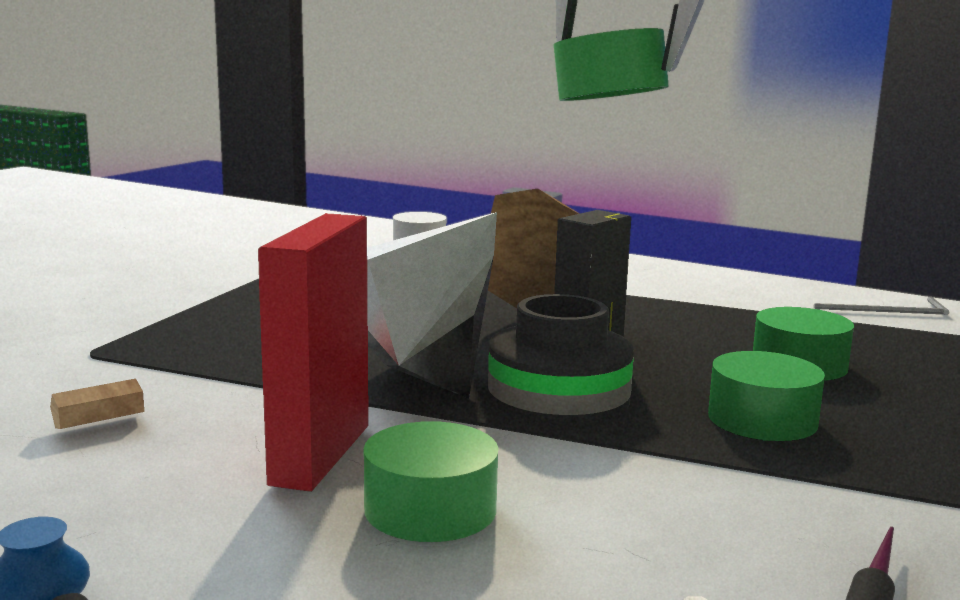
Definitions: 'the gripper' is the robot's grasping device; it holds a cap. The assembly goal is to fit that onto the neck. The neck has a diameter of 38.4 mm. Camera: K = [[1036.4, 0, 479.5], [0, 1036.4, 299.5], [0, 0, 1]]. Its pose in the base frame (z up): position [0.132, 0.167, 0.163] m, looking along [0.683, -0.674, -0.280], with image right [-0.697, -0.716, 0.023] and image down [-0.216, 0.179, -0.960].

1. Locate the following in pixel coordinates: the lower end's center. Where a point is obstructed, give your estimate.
(613, 94)

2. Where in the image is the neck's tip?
(563, 306)

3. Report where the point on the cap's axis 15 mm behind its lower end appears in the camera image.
(610, 55)

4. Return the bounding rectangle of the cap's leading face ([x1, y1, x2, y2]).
[559, 86, 668, 101]

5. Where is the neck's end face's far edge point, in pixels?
(564, 294)

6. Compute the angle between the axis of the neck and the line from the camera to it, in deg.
73.6

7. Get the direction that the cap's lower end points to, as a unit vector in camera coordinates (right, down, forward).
[0.11, 0.99, 0.13]

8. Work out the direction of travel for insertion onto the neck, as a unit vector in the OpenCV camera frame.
[-0.02, 0.96, 0.28]

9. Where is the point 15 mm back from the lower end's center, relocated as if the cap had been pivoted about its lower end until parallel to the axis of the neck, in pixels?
(615, 55)

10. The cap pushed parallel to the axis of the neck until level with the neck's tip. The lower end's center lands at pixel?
(601, 302)

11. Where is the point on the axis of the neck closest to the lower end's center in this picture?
(573, 94)

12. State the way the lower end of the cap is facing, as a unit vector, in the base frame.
[-0.21, 0.01, -0.98]

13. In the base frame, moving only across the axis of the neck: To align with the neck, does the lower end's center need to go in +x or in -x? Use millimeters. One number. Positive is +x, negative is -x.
7.0

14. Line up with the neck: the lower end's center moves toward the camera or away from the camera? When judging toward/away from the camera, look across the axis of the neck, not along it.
toward

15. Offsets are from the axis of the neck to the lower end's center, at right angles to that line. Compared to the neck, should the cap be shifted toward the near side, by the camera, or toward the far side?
Toward the near side, 8.3 mm.

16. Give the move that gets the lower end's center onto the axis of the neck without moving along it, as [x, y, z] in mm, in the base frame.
[7.0, 16.6, 0.0]

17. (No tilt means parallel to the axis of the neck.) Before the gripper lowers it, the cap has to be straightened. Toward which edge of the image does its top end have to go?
Right

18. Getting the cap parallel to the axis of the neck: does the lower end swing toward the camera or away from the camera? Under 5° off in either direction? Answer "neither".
away

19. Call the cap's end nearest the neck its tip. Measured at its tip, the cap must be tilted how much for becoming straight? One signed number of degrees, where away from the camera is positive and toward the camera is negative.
+7.9°

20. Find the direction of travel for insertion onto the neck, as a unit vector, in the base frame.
[0.00, 0.00, -1.00]
